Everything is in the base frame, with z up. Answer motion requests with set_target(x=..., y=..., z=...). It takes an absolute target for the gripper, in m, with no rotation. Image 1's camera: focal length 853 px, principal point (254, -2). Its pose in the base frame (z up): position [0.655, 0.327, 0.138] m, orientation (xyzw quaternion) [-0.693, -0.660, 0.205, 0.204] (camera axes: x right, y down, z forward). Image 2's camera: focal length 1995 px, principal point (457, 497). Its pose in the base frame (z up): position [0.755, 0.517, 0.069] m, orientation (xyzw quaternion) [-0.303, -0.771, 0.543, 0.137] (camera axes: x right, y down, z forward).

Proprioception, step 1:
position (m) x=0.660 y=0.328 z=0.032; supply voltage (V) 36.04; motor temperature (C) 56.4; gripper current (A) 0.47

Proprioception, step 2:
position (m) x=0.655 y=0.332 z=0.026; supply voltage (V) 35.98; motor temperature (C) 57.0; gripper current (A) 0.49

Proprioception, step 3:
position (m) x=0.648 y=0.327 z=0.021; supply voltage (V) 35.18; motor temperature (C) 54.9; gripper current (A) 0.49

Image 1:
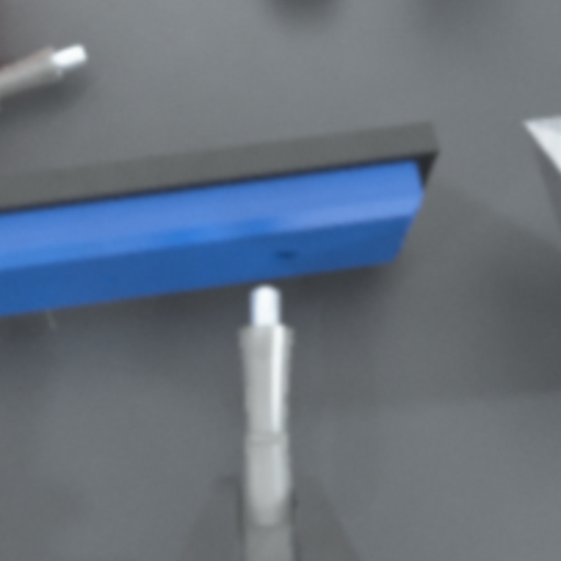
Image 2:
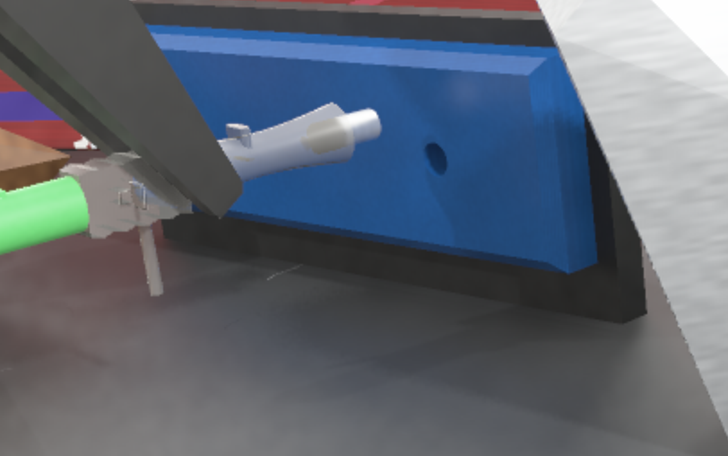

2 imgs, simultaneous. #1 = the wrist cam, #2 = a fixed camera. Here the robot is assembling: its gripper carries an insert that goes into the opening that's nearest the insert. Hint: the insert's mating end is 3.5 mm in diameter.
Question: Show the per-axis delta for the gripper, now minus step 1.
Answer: x=-0.012 y=-0.001 z=-0.011
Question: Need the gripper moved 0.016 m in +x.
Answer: set_target(x=0.664, y=0.327, z=0.021)
